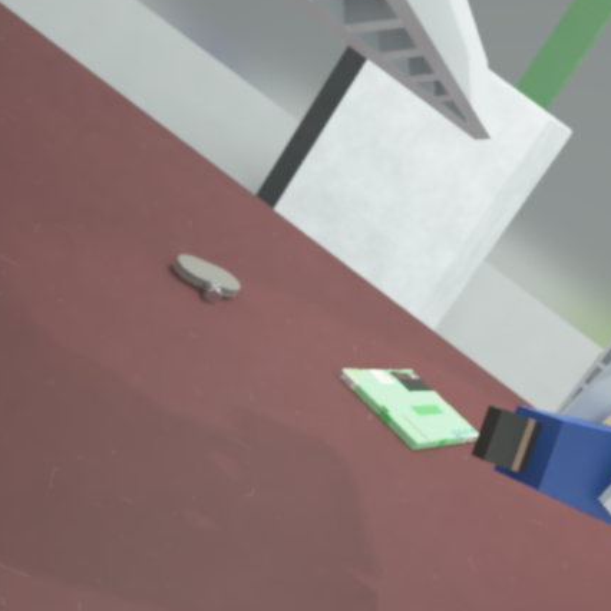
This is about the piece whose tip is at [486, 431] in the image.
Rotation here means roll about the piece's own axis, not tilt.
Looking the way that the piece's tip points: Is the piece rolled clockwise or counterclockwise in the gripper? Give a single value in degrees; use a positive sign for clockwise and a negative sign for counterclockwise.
19

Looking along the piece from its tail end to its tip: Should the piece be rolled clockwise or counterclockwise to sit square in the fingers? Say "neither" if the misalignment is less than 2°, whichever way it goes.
Counterclockwise
